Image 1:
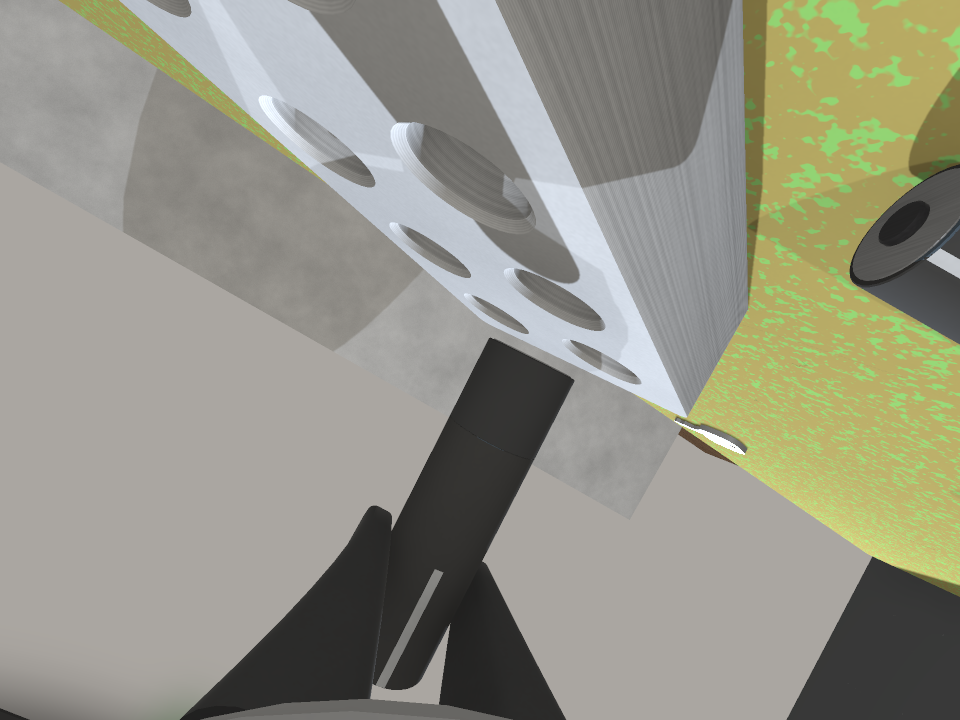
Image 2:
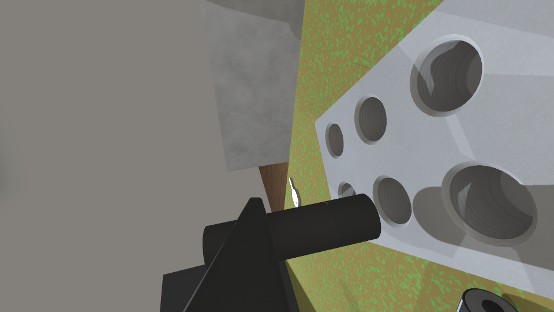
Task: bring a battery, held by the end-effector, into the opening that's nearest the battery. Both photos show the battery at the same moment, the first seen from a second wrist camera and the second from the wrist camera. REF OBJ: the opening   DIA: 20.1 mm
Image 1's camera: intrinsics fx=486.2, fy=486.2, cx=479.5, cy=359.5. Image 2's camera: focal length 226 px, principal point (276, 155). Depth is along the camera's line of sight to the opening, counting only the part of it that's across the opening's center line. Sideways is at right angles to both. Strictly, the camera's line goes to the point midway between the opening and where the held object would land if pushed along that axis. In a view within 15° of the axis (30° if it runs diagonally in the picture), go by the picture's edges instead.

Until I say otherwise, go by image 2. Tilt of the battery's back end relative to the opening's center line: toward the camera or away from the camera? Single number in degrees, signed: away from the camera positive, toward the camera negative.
7

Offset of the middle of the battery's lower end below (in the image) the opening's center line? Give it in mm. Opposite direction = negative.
3.6
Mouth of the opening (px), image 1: (553, 300)
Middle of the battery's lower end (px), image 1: (532, 357)
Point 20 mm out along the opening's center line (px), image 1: (502, 386)
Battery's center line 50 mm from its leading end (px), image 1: (415, 585)
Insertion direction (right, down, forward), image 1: [0.51, -0.86, 0.06]
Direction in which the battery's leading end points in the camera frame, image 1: [0.45, -0.89, -0.03]
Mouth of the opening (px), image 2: (389, 201)
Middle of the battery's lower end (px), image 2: (368, 215)
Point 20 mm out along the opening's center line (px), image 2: (348, 210)
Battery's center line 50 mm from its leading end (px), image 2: (247, 242)
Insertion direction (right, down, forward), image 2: [0.96, -0.15, 0.22]
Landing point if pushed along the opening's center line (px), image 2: (394, 209)
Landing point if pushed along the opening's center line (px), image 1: (564, 302)

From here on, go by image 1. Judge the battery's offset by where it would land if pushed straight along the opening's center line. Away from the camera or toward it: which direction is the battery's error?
Toward the camera.

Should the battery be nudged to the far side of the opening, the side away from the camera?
Yes
